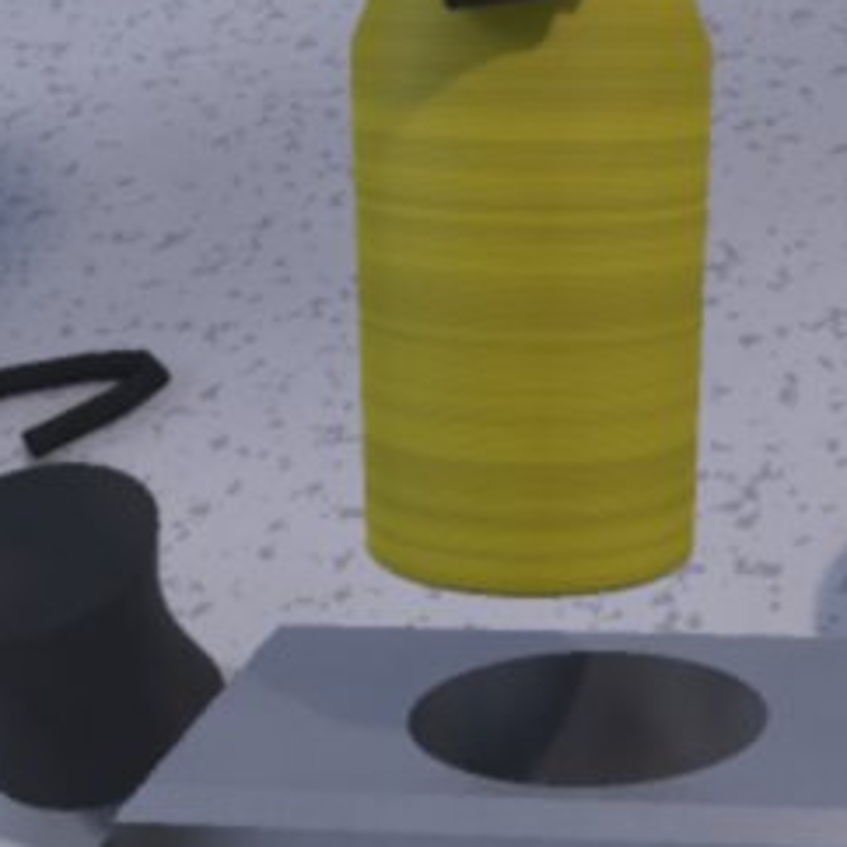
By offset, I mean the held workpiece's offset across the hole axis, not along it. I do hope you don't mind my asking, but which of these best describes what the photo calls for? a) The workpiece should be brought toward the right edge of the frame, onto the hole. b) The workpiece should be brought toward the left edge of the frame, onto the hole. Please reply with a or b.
a

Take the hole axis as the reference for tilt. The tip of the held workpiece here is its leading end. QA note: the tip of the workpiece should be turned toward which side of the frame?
Right

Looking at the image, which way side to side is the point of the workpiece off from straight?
Left

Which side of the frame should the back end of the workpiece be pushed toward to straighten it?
Left
